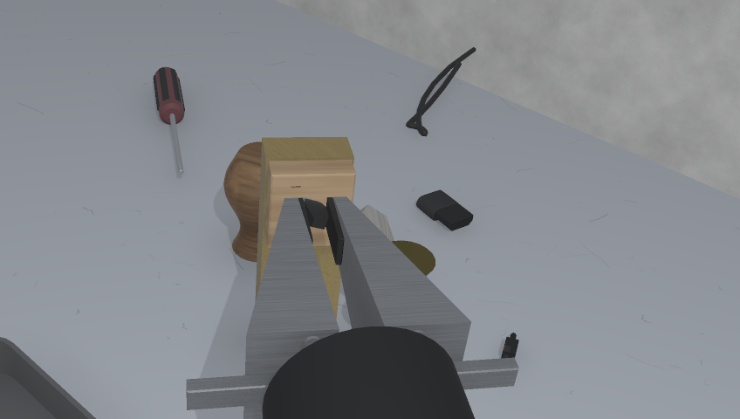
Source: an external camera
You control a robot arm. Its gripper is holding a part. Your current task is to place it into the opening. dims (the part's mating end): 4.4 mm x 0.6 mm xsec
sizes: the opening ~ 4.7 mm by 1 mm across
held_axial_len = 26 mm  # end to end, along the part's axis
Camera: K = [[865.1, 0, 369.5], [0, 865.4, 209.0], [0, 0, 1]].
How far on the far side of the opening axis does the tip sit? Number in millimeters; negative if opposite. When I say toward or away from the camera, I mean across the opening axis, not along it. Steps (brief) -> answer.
Tip at (307, 198), opening at (295, 187)
Gap along the axis ≈ 21.0 mm
Pushed straight in, it lands at (301, 173)
Its miss has a component of 12.2 px towards the camera
Scale that way ≈ 1.79 px/mm
Offset = 12.2 / 1.79 = 6.8 mm
=> -6.8
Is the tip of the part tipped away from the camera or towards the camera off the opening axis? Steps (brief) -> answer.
If it were straight, the part would be seen about 35° from end-on
It's seen about 27° from end-on
Its tail end leans 35 - 27 = 8° towards the camera, so its tip points away from the camera
=> Away
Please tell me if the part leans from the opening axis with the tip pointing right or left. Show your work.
Tip at (307, 198)
20 mm back along its center line: (316, 217)
If it were straight, that would be at (314, 224)
The difference has a component of 3.8 px right
At about 2.36 px/mm, that's 3.8 / 2.36 = 1.6 mm
Its tail end leans asin(1.6 / 20) = 5° that way, so its tip points left
=> Left
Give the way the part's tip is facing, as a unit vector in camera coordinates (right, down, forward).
[-0.25, -0.42, 0.87]
